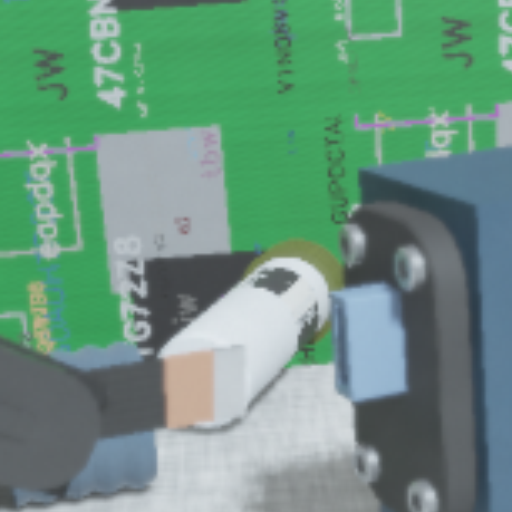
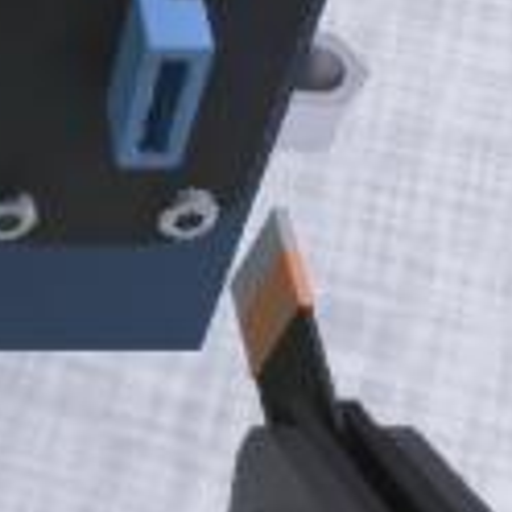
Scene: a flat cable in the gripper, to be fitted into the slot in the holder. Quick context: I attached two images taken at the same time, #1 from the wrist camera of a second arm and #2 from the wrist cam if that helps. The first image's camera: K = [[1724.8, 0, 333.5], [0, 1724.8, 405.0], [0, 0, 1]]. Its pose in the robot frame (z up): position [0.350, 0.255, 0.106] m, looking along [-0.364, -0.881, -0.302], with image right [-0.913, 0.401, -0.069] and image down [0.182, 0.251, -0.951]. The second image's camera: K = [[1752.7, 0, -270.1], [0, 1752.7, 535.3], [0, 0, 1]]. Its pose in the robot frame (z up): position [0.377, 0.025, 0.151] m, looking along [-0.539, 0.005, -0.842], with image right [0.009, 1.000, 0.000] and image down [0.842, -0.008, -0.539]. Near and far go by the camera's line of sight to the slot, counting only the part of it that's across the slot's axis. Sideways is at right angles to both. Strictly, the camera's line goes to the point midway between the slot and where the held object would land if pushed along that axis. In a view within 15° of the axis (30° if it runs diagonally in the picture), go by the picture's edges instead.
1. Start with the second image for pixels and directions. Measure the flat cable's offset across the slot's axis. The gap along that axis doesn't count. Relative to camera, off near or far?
Far
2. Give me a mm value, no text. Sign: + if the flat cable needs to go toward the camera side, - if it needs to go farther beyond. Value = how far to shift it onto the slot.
2.1
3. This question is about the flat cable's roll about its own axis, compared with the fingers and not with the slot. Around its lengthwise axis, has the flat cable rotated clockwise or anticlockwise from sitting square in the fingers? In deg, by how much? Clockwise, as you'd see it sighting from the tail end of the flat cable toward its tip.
clockwise, 9°
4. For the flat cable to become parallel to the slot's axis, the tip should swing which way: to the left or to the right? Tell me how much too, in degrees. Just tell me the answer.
right, 1°
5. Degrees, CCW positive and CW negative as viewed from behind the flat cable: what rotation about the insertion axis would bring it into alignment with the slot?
9°
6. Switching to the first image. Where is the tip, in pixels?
(243, 379)
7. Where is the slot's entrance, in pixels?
(340, 347)
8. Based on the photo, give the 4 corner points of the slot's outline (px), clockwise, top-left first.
(334, 306), (341, 310), (347, 387), (339, 383)
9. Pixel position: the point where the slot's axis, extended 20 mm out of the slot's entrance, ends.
(191, 375)
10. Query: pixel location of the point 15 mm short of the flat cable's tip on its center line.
(124, 399)
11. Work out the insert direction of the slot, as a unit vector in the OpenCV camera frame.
[0.91, -0.18, 0.36]
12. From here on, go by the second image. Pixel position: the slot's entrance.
(163, 109)
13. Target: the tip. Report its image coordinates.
(257, 247)
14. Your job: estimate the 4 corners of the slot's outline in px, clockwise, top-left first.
(162, 62), (191, 62), (164, 153), (137, 153)
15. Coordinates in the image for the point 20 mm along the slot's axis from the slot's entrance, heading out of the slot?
(200, 293)
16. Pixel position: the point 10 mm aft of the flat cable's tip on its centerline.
(282, 344)
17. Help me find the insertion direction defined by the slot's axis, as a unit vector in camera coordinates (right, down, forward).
[-0.01, -0.84, 0.54]
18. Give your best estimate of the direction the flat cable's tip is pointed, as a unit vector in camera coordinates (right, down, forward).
[-0.02, -0.83, 0.56]
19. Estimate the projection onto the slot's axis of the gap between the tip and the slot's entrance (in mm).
15.2 mm
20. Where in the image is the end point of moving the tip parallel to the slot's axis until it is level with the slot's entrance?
(226, 110)
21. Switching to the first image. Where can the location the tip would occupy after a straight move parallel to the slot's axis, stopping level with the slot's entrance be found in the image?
(358, 358)
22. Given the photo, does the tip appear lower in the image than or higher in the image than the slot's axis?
lower
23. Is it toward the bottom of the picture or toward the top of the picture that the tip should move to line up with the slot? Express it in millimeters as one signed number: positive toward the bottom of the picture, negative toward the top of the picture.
-1.7
